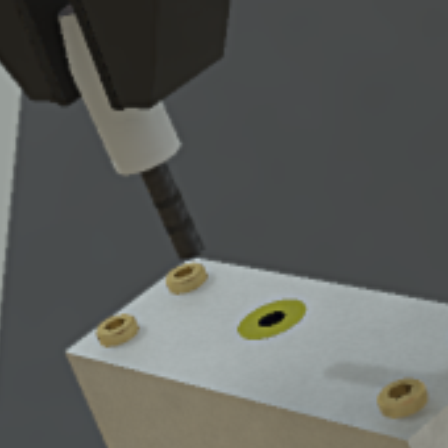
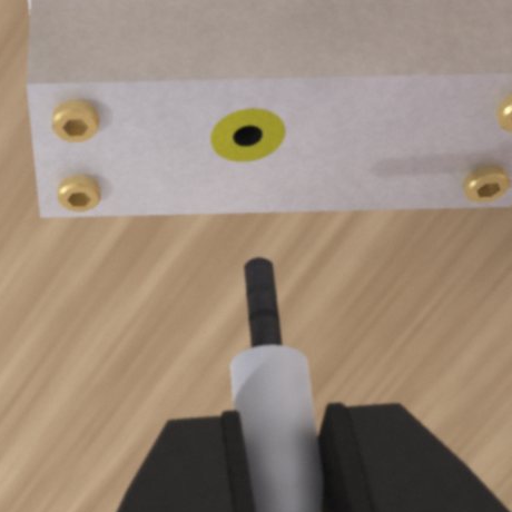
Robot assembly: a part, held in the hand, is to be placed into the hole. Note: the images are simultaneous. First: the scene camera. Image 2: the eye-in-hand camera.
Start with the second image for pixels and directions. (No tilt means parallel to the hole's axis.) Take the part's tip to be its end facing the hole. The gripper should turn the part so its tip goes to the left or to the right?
So the tip goes to the left.
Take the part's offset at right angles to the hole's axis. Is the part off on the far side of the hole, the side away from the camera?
Yes
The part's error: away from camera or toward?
Away from the camera.
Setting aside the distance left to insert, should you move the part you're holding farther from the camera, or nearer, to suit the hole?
Nearer
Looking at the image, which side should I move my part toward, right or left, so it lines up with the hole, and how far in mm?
Right, 1.4 mm
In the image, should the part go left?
No
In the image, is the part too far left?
Yes
